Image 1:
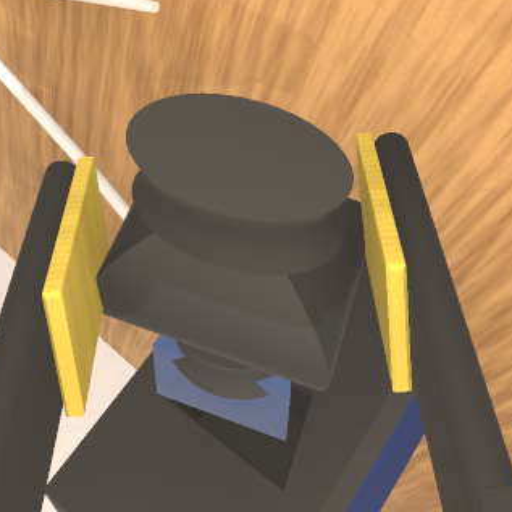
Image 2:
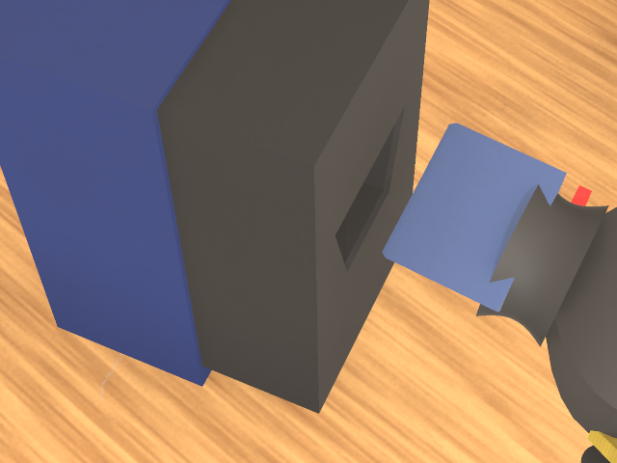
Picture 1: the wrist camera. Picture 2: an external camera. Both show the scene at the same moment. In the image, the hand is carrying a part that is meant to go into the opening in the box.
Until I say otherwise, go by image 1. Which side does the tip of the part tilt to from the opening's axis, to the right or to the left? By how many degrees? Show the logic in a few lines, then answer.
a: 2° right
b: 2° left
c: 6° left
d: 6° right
Tip at x=234, y=380
50 mm back along its center line: x=236, y=227
If it were straight, that would be at x=202, y=240
The difference has a component of 36.2 px to the right
At about 6.83 px/mm, that's 36.2 / 6.83 = 5.3 mm
Its tail end leans asin(5.3 / 50) = 6° that way, so its tip points to the left
Answer: c
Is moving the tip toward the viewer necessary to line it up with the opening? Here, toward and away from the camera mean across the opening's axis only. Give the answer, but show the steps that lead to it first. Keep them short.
Image 1: tip at x=234, y=380, opening at x=249, y=403
Image 2: tip at x=415, y=201, opening at x=369, y=200
Let g be the gap along the axis, d the offset away from image 1's camera, and s the offset to the right in image 1
s ≈ -1.9 mm
In image 1 it looks 4.3 mm out along the axis: 0.36 g + 0.93 d + 0.01 s = 4.3
In image 2 it looks 6.8 mm out along the axis: 0.98 g + 0.2 d + 0.06 s = 6.8
Solving: g = 6.6 mm, d = 2.1 mm
Answer: Yes
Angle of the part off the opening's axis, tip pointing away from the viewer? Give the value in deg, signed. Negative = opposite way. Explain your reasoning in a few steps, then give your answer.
Tip at x=234, y=380
50 mm back along its center line: x=236, y=227
If it were straight, that would be at x=202, y=240
The difference has a component of 4.9 px away from the viewer
At about 6.14 px/mm, that's 4.9 / 6.14 = 0.8 mm
Its tail end leans asin(0.8 / 50) = 1° that way, so its tip points toward the viewer
Answer: -1
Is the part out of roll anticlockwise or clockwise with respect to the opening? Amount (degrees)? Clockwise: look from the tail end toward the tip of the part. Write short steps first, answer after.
Across its tip, its midline runs from x=177, y=359 to x=292, y=401
Matched to the opening, that would run from x=186, y=343 to x=284, y=418
So it's rolled about 18° anticlockwise
Answer: Anticlockwise, 18°
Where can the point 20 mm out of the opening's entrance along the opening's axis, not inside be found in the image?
x=239, y=357
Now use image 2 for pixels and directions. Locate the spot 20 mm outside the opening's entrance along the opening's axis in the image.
x=489, y=243
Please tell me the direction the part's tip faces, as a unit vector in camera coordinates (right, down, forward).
[-0.88, -0.43, 0.20]
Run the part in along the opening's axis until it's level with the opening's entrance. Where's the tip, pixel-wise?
x=376, y=187
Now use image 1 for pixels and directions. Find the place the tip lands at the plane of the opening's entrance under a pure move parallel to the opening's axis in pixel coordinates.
x=237, y=394
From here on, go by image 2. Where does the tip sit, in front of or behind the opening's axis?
Behind
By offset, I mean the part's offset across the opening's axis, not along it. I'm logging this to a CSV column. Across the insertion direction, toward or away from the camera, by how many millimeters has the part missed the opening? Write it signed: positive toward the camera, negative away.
-1.5
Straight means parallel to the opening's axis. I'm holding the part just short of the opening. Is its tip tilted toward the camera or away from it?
Toward the camera.
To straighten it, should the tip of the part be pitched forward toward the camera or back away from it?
The tip should be pitched back away from the camera.
